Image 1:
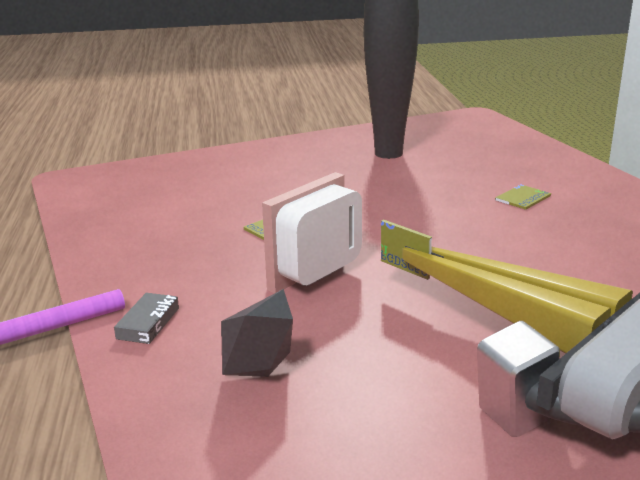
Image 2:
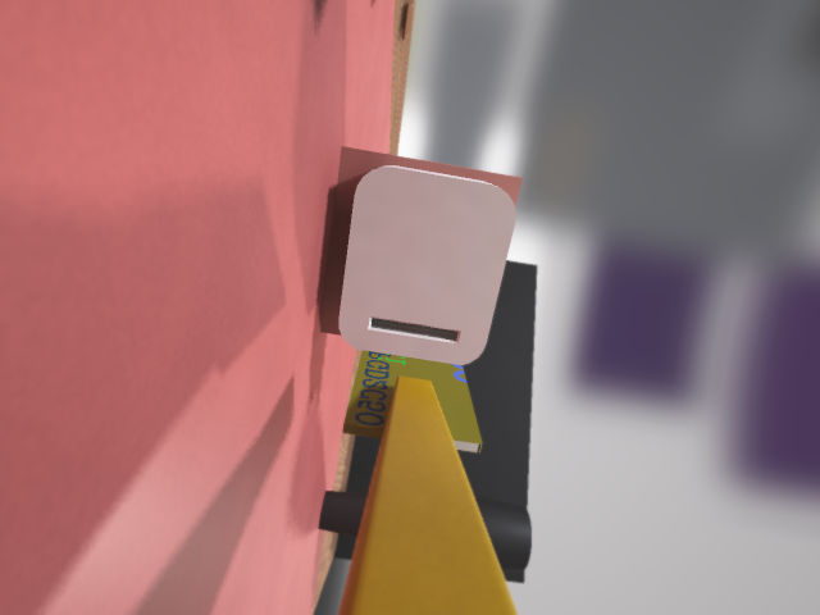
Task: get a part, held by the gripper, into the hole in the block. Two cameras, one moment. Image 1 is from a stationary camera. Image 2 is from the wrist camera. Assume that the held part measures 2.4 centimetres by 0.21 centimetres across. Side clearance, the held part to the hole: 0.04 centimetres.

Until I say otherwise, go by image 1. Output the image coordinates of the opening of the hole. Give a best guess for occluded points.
[351, 227]
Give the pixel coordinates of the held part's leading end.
[382, 240]
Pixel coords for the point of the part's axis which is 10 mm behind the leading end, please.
[396, 246]
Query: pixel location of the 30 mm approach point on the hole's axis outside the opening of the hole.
[394, 242]
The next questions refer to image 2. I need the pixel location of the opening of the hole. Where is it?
[414, 330]
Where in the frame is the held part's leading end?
[411, 361]
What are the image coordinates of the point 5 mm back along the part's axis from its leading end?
[412, 370]
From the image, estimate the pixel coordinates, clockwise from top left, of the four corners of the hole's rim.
[372, 318], [458, 332], [456, 341], [370, 328]
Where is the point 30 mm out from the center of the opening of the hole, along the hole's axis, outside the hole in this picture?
[414, 379]
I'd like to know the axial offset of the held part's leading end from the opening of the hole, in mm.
22.3 mm
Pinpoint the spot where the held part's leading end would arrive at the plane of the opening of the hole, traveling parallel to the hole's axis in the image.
[412, 327]
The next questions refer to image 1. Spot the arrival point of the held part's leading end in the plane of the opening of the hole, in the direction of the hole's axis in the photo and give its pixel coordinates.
[350, 228]
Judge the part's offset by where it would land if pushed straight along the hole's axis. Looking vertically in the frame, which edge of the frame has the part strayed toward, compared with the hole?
The bottom edge
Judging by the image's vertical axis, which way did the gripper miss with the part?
Down
